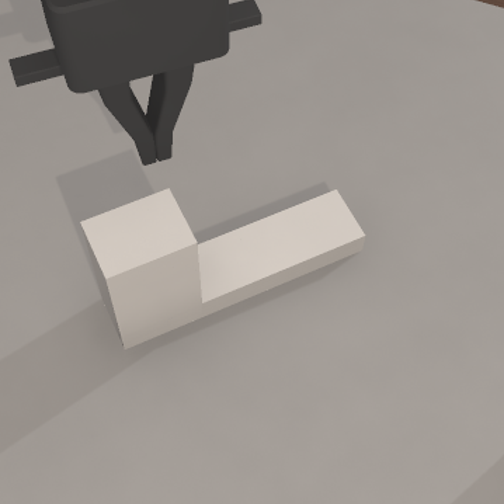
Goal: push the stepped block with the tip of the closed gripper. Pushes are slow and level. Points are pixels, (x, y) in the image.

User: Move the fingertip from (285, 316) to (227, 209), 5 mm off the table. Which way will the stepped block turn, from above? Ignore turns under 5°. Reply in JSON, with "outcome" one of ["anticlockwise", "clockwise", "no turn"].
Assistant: {"outcome": "anticlockwise"}
